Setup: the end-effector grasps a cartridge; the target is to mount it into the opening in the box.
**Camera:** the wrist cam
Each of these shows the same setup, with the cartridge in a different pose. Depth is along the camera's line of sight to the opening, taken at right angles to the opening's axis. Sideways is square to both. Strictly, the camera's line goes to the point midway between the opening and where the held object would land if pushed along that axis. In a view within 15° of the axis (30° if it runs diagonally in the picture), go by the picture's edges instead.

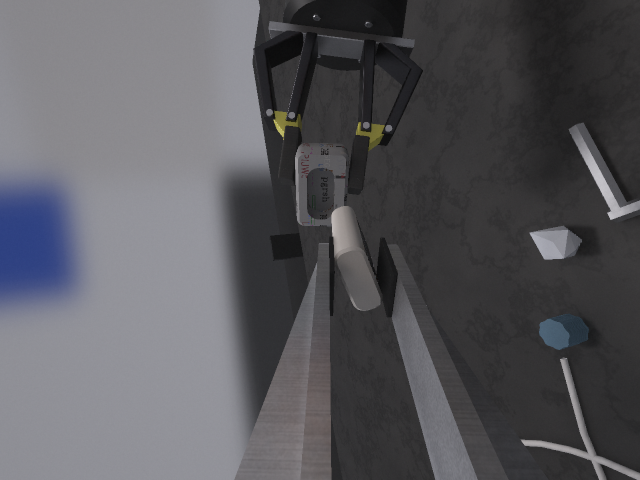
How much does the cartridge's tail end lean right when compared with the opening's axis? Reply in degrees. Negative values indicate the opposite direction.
1.0
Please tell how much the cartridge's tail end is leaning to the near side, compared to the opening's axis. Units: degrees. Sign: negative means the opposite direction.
8.3
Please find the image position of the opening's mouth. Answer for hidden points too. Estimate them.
[320, 194]
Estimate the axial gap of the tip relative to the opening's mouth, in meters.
0.0305 m

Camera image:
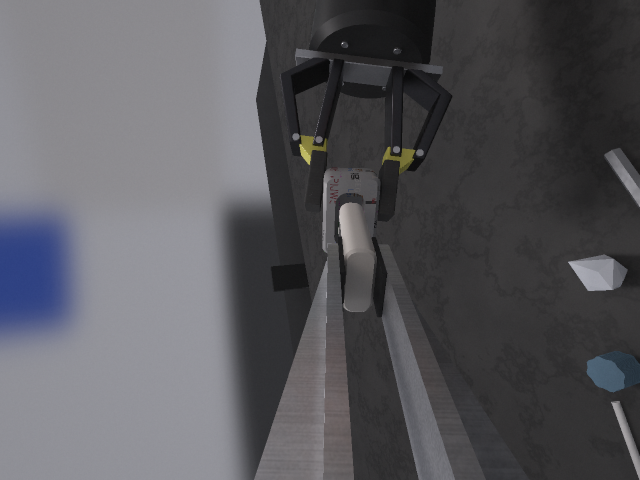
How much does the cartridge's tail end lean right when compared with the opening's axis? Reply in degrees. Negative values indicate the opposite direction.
0.0
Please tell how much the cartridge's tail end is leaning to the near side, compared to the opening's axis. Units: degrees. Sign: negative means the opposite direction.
0.0
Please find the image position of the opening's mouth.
[349, 221]
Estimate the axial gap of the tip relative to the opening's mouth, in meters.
0.0105 m

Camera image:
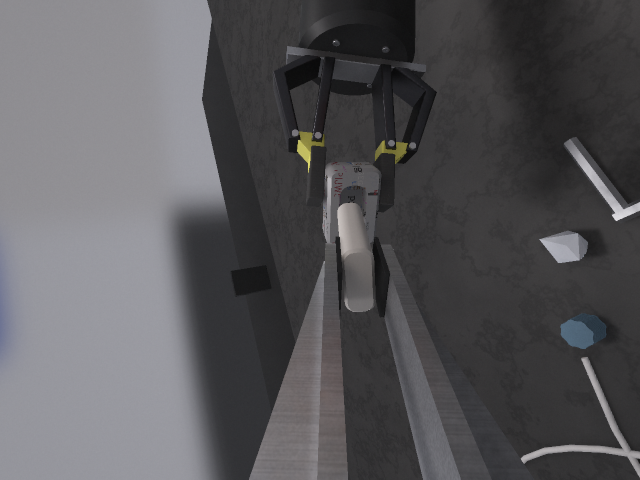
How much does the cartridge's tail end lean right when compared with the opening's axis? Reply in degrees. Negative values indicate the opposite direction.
-7.4
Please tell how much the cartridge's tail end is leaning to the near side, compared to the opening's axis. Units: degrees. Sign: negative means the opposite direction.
4.3
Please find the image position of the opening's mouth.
[352, 213]
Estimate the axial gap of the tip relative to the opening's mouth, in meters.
0.0195 m
